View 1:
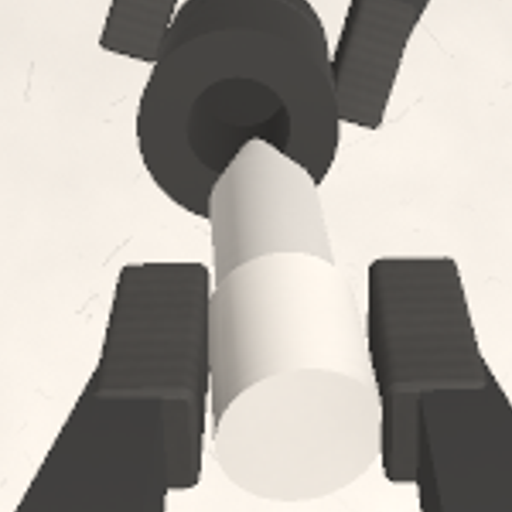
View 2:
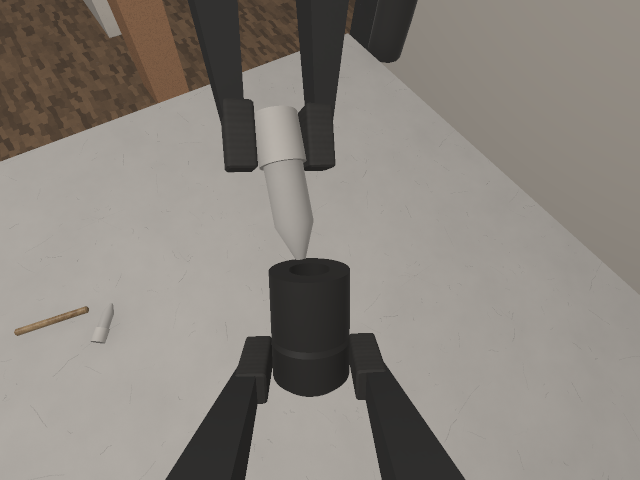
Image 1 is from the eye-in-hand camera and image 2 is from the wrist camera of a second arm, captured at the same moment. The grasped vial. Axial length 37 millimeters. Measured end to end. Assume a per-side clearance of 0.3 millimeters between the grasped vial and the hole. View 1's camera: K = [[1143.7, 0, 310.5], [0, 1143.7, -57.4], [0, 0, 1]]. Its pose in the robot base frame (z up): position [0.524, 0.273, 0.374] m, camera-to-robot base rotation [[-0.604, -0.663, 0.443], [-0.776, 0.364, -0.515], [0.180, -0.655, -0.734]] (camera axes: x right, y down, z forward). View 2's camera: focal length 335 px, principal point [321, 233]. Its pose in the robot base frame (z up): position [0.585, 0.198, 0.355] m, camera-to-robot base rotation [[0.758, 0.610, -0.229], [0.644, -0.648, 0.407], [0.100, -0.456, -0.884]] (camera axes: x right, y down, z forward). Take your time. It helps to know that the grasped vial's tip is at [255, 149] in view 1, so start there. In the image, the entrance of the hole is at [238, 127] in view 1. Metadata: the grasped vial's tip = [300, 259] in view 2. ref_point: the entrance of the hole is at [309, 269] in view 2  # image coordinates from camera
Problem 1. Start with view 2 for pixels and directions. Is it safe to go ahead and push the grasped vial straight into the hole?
No. Swing the grasped vial's rear end 9° right and 11° toward the camera, pivoting on its leading end. Shift the grasped vial 2 mm right and 1 mm toward the camera. Then slide it straight in.
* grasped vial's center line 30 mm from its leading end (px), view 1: [289, 361]
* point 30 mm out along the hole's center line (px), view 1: [224, 253]
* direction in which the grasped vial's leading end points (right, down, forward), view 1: [-0.13, -0.38, 0.92]
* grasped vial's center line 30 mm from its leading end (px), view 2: [279, 144]
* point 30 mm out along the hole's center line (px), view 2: [307, 148]
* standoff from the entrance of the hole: 2 mm
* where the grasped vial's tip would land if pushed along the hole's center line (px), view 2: [301, 268]
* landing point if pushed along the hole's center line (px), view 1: [256, 141]
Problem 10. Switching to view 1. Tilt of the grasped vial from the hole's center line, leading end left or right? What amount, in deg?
left, 7°
